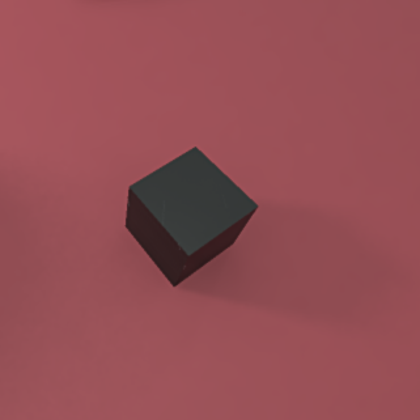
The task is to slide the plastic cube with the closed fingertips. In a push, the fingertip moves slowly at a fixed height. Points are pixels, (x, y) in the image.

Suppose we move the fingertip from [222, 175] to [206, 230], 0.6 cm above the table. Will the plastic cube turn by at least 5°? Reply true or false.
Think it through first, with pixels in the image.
In the image, it goes mostly down.
The center of mass is at [184, 217]. Projected to the push's height, it's at [180, 229].
The push's line passes right of the center of mass.
Pushing down, right of the center of mass, turns it clockwise.
Answer: true
